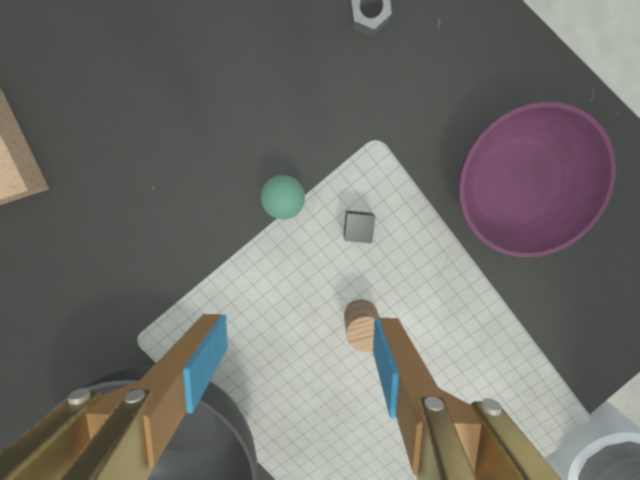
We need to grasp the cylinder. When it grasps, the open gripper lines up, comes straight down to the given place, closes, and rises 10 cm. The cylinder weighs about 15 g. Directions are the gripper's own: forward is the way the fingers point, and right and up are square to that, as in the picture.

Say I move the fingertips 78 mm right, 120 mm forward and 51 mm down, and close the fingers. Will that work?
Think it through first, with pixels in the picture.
Open fingertips: (364, 318) and (441, 320)
Their height above the table: 11 mm
Way in: a finger hits the cylinder at (366, 340).
Answer: No.

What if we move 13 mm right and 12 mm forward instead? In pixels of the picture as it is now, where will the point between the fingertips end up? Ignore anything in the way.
(328, 321)

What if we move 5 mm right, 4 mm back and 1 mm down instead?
(310, 338)
